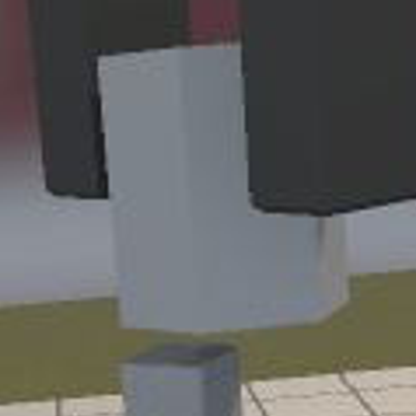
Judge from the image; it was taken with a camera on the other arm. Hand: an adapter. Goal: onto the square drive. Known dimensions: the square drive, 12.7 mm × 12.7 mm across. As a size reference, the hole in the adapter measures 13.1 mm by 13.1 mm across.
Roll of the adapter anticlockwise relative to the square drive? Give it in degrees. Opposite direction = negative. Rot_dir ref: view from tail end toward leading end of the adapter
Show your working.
Across its leading end, its midline runs from (142, 318) to (336, 312)
Matched to the square drive, that would run from (147, 316) to (332, 314)
So it's rolled about 8° anticlockwise
=> +8
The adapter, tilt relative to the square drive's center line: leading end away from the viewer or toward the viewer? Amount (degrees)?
Toward, 3°
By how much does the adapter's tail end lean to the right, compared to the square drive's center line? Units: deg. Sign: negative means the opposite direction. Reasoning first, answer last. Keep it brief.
Leading end at (236, 315)
30 mm back along its center line: (220, 87)
If it were straight, that would be at (222, 87)
The difference has a component of 1.8 px to the left
At about 7.74 px/mm, that's 1.8 / 7.74 = 0.2 mm
Its tail end leans asin(0.2 / 30) = 0° that way
=> 0
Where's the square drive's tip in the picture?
(179, 354)
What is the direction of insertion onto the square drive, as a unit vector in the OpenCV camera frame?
[0.08, 0.96, 0.27]
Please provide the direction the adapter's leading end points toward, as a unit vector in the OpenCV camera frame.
[0.08, 0.97, 0.22]
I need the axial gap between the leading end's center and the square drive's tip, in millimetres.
5.6 mm
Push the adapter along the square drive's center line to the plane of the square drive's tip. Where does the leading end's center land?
(239, 356)
